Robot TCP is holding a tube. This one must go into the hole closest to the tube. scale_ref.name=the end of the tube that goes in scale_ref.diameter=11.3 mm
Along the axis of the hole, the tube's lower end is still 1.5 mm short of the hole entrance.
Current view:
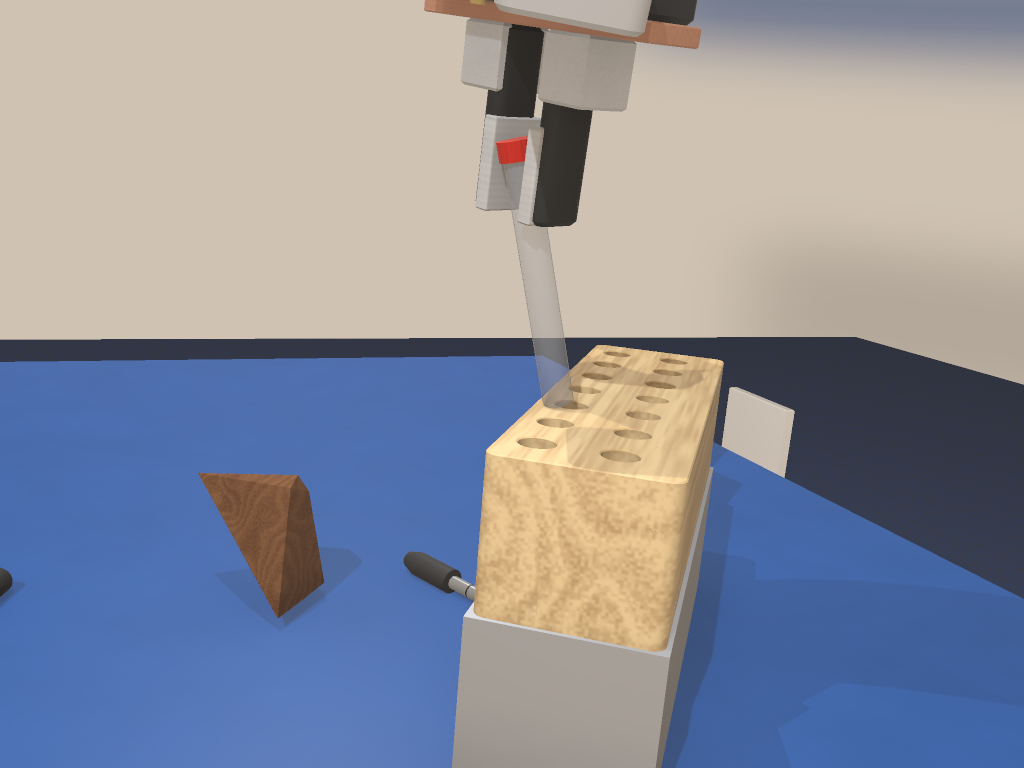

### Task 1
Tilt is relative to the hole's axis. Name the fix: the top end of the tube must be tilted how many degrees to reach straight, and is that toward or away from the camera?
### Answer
6 degrees away from the camera

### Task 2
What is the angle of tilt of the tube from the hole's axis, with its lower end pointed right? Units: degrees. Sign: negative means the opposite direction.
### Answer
14

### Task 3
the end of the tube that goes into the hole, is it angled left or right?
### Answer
right

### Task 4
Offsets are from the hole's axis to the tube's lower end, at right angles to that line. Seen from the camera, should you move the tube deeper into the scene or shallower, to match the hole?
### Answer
Deeper
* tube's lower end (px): (558, 403)
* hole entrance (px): (571, 404)
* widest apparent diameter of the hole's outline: 34 px
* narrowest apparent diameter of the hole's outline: 8 px
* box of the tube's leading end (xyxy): [544, 397, 572, 408]
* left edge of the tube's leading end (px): (544, 404)
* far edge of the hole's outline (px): (571, 400)
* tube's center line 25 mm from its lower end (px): (548, 337)
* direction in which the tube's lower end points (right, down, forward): [0.16, 0.94, 0.31]
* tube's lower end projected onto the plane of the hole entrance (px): (558, 406)
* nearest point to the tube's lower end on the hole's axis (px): (571, 400)
